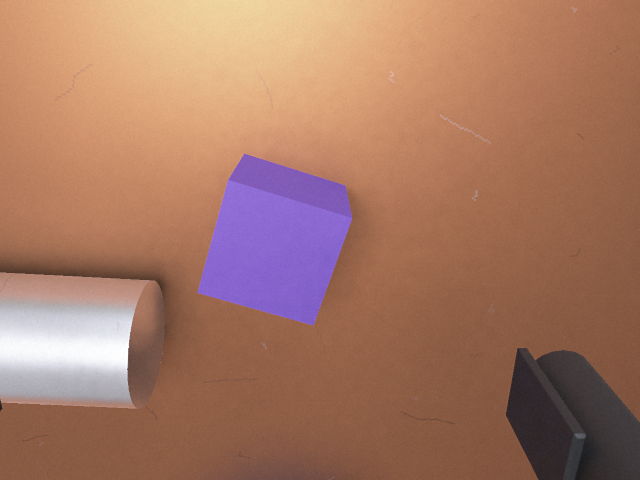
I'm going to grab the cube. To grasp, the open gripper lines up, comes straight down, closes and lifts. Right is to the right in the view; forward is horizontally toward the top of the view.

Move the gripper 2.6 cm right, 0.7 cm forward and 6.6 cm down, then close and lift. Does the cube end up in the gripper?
Yes.

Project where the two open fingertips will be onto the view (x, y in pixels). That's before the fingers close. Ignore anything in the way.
[204, 224] and [525, 230]

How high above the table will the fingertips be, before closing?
1.2 cm

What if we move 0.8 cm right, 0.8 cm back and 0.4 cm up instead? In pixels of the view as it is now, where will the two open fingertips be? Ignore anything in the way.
[34, 423] and [552, 429]

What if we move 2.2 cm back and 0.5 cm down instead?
[32, 450] and [489, 455]

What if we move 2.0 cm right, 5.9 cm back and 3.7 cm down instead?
[178, 473] and [509, 476]

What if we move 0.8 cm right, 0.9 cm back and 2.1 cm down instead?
[90, 354] and [507, 360]
